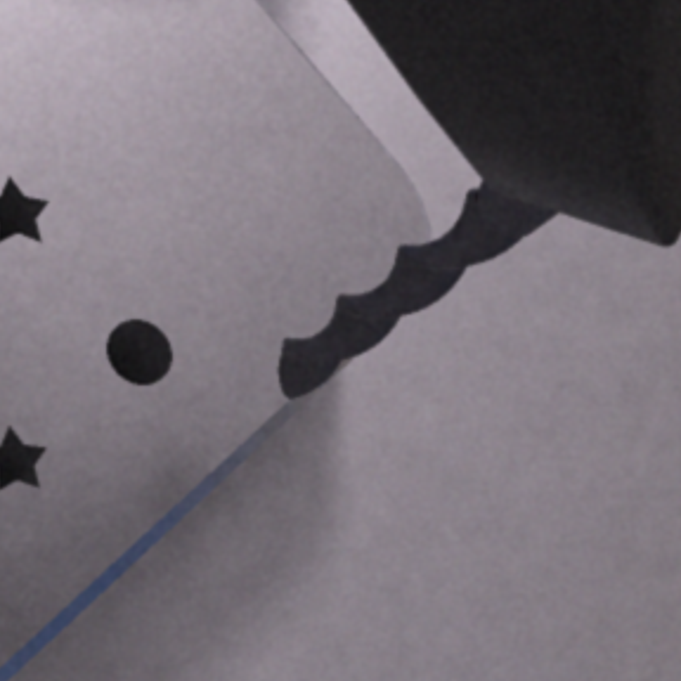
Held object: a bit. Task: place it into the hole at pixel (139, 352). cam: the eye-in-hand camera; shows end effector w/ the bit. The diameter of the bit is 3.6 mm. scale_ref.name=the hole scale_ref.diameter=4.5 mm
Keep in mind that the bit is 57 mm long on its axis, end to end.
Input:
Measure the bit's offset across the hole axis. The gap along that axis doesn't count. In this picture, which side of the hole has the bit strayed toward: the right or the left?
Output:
It has strayed toward the right.

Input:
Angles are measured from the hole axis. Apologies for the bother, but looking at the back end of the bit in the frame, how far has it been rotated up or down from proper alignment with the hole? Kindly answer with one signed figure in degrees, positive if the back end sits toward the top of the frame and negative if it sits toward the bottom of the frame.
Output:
-2°

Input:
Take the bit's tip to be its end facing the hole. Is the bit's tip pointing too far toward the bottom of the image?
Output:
No

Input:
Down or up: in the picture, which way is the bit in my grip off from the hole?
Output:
down

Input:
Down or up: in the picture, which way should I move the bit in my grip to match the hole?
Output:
up

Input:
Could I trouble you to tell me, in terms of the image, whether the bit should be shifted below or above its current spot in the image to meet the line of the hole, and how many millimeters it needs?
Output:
Above, 3.7 mm

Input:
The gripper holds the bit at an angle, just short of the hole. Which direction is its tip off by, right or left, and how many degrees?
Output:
Right, 2 degrees

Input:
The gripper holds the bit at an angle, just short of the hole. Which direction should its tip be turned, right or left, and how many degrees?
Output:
Left, 2 degrees
